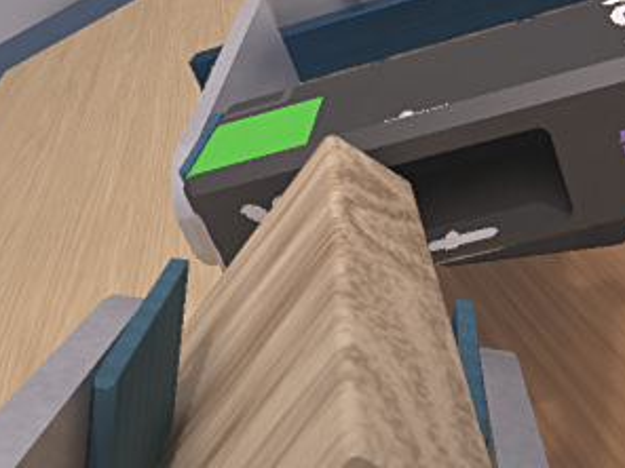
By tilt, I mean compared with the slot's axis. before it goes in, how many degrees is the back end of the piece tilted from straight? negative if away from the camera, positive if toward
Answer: +8°
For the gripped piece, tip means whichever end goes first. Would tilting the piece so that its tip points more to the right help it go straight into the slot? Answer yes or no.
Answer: yes
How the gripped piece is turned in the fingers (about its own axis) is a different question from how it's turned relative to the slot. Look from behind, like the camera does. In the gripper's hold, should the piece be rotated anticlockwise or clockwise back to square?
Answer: It should be rotated anticlockwise by 29 degrees.
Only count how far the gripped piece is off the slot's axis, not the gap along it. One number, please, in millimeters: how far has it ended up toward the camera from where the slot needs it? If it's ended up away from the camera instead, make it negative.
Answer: -7 mm
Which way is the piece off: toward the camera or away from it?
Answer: Away from the camera, 7 mm.
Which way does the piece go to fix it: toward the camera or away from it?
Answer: Toward the camera, 7 mm.
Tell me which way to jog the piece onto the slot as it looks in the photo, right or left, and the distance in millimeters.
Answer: Right, 16 millimeters
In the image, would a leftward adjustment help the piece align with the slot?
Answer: No
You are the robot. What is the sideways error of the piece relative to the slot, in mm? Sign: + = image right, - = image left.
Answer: -16 mm
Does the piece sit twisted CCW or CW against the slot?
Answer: It sits twisted 34° CCW.
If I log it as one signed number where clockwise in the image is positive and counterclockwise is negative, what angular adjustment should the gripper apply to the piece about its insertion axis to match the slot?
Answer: 34°
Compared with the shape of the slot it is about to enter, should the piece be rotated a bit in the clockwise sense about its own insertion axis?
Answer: Yes
